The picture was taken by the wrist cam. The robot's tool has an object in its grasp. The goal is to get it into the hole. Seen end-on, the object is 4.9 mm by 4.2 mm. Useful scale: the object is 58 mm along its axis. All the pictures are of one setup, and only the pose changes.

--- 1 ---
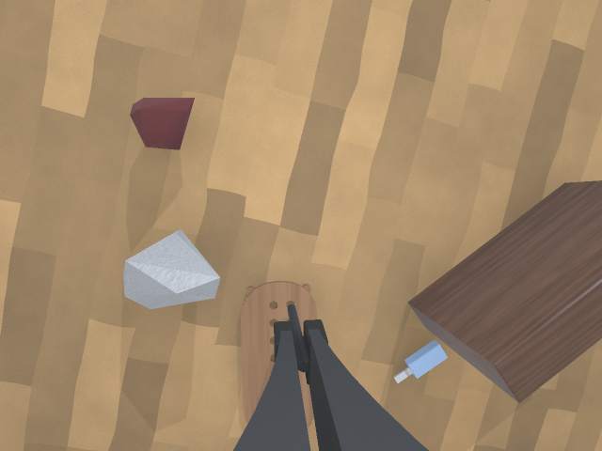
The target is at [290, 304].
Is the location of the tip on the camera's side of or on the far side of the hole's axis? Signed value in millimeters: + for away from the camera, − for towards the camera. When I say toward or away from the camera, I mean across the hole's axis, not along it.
0.0
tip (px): [291, 308]

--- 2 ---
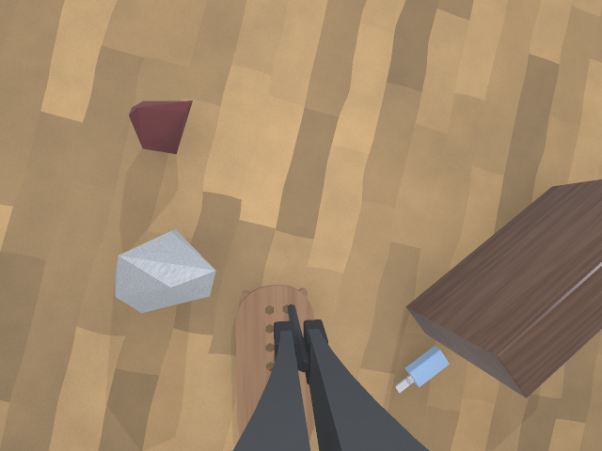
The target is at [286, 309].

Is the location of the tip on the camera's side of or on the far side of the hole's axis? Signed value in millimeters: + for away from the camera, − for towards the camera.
-0.2
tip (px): [291, 308]

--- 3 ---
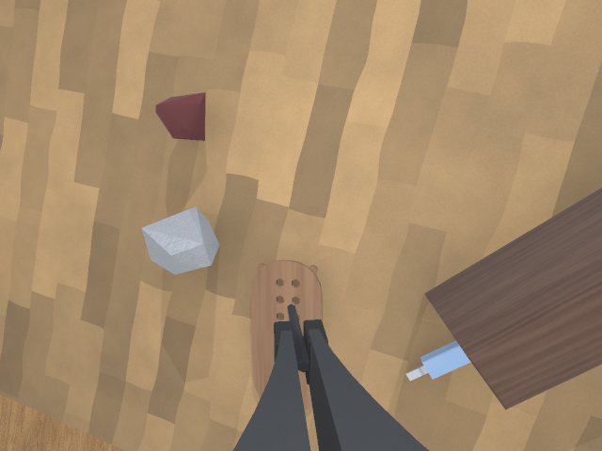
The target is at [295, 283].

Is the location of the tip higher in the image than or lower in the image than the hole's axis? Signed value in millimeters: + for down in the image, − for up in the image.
10.2
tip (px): [291, 308]

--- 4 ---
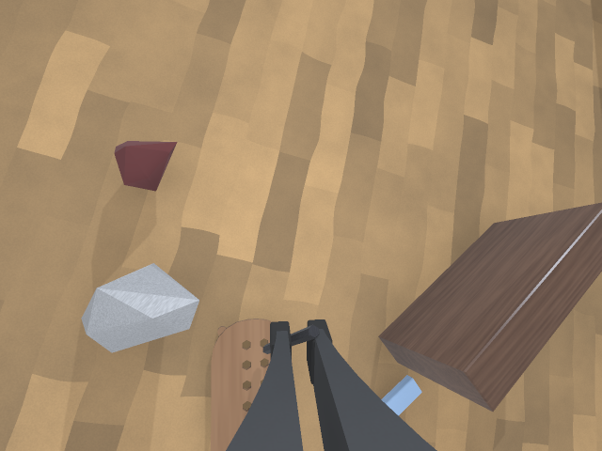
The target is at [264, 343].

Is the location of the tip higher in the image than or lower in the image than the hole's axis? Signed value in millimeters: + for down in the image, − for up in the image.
1.3
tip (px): [266, 349]

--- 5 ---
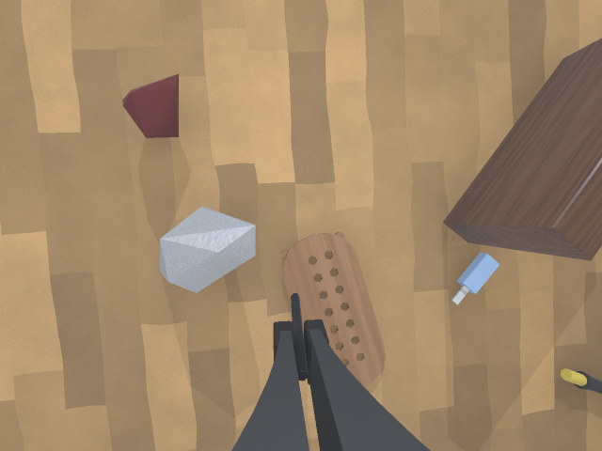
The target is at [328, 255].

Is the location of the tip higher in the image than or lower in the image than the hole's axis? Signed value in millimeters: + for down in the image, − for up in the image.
21.6
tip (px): [295, 296]

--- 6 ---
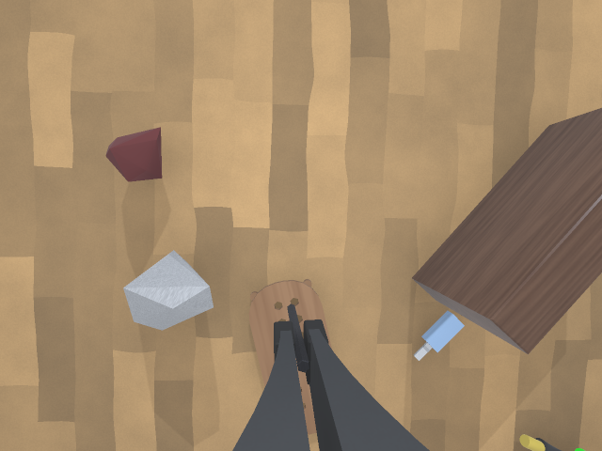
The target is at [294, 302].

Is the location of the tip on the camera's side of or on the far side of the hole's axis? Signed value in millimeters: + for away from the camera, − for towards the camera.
0.4
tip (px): [291, 308]

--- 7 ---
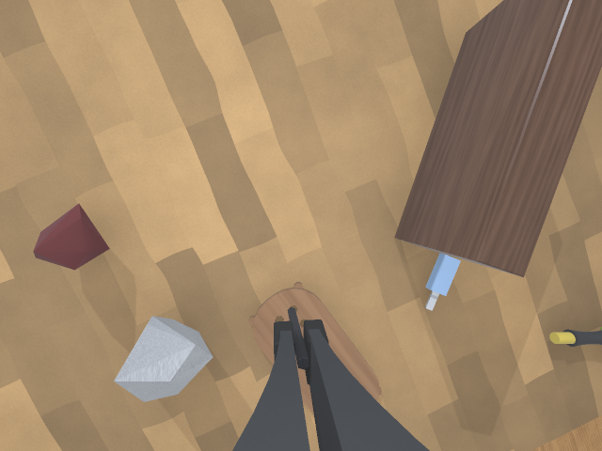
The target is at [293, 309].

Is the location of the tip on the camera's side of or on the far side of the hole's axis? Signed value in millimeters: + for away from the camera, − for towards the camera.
-0.9
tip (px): [291, 311]

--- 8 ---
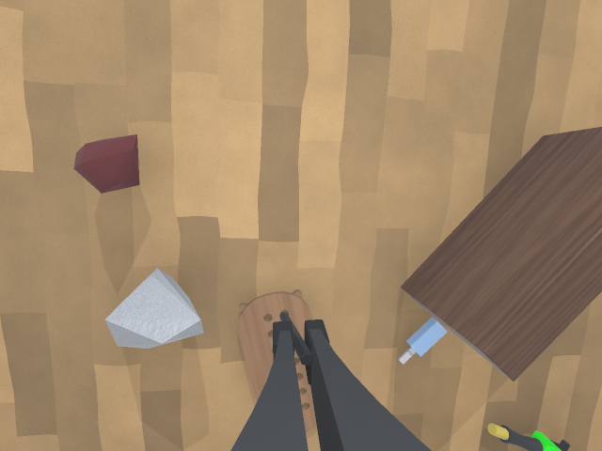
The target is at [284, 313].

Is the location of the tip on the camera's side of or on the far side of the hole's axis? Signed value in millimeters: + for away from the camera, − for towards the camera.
-2.1
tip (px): [283, 316]
